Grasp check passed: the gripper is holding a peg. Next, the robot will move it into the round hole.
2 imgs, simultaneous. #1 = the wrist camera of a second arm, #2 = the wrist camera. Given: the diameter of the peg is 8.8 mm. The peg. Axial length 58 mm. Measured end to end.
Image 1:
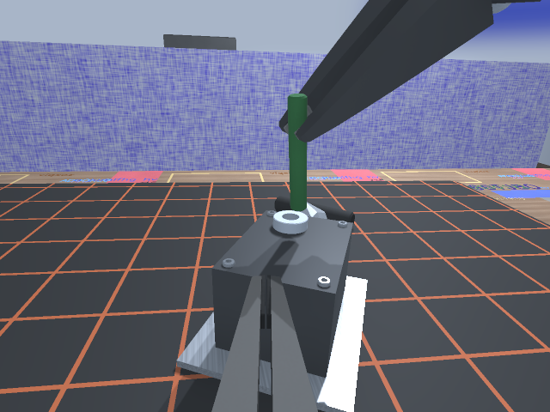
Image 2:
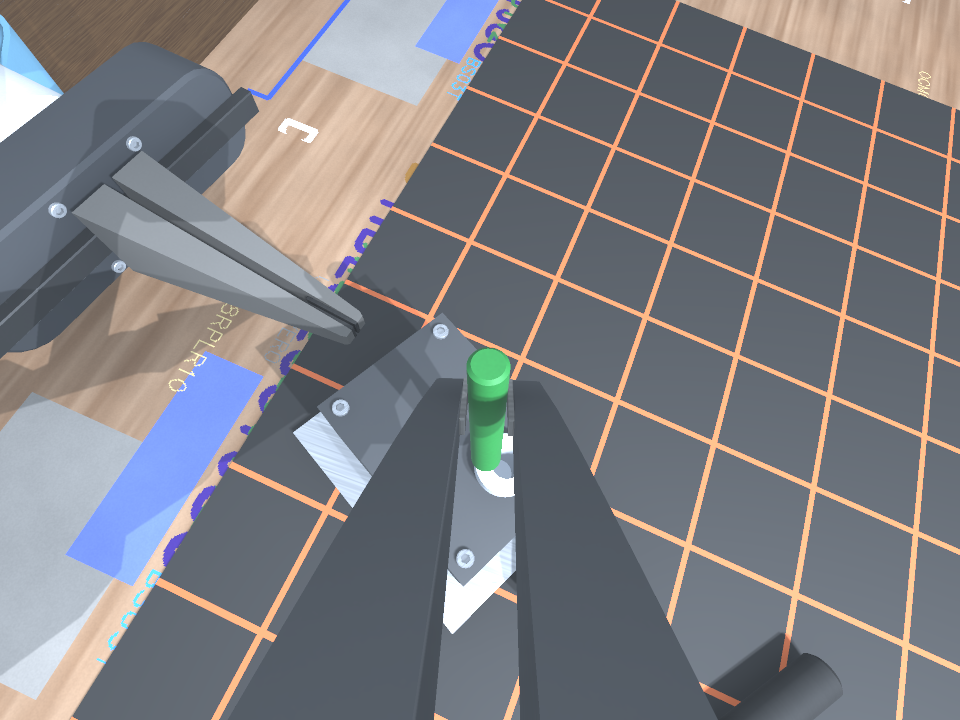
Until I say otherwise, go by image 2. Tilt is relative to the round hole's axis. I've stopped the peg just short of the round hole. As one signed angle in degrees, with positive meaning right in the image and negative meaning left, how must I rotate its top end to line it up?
6°
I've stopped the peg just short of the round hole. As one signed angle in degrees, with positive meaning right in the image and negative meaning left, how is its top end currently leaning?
-6°
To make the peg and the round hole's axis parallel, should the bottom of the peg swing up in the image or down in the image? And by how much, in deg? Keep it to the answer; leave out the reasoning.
up, 8°
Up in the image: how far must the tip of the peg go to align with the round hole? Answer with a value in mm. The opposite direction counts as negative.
-0.1
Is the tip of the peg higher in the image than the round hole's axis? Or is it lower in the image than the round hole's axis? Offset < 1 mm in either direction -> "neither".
neither
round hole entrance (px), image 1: (290, 216)
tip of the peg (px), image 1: (298, 208)
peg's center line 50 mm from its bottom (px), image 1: (297, 113)
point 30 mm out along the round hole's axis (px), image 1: (293, 163)
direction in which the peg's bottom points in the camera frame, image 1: [0.05, 0.86, 0.50]
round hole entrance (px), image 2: (506, 463)
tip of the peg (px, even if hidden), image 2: (485, 458)
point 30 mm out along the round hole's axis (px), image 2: (523, 443)
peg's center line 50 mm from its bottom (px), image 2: (487, 382)
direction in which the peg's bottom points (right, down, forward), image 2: [0.00, 0.49, 0.87]
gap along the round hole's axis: 7.7 mm
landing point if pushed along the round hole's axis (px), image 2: (483, 462)
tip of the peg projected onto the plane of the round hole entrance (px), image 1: (297, 221)
